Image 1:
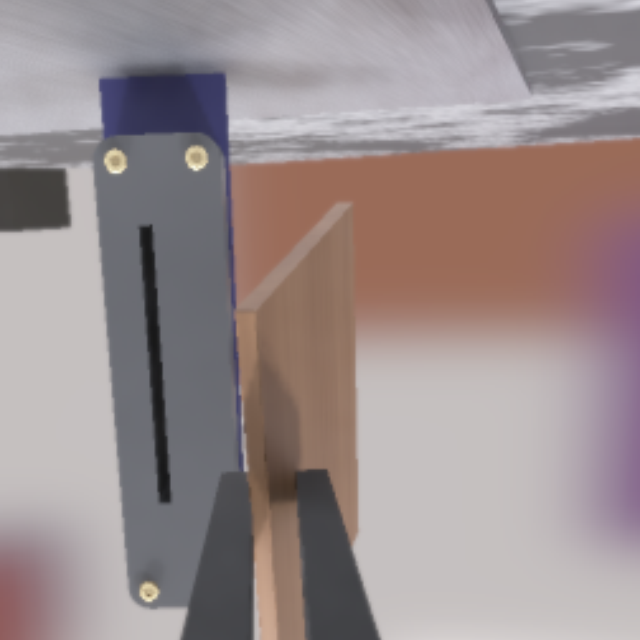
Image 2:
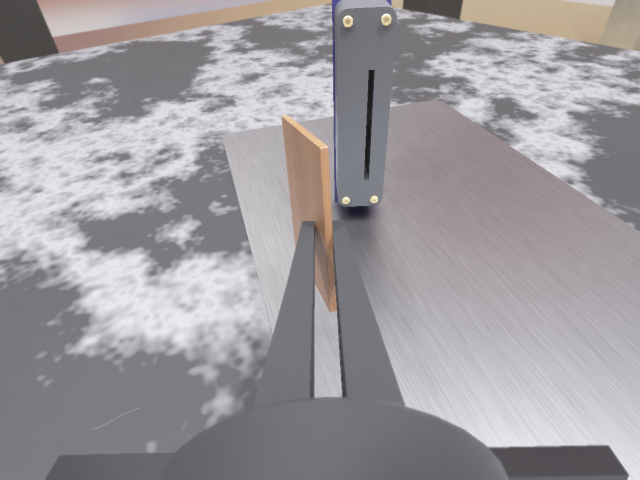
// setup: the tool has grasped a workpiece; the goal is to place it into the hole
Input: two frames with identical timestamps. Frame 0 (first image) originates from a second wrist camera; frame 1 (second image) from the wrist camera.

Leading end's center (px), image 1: [348, 380]
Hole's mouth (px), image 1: [155, 370]
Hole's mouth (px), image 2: [368, 130]
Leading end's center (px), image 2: [291, 185]
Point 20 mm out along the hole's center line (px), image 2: [372, 146]
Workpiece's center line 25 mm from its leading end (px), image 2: [304, 203]
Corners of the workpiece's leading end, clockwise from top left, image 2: [281, 115], [287, 115], [300, 244], [294, 245]
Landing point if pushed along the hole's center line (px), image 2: [295, 140]
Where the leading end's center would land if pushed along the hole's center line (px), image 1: [332, 344]
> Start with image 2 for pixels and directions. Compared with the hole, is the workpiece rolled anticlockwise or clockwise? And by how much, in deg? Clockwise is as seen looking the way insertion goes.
0°
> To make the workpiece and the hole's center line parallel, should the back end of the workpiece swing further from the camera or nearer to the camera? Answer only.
Further
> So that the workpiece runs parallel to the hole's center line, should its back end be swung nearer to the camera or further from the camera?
Further
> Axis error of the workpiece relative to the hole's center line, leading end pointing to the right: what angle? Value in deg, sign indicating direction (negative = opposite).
-17
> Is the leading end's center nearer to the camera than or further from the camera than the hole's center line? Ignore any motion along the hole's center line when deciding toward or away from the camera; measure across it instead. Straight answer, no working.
Further
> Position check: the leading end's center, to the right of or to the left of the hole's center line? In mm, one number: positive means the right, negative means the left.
-43.7
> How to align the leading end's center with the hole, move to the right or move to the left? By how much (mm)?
43.7 mm right
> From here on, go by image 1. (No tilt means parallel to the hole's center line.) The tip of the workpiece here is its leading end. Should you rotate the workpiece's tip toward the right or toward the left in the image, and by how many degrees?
Toward the left, 16°
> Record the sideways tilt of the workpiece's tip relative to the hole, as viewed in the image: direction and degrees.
Right, 16°
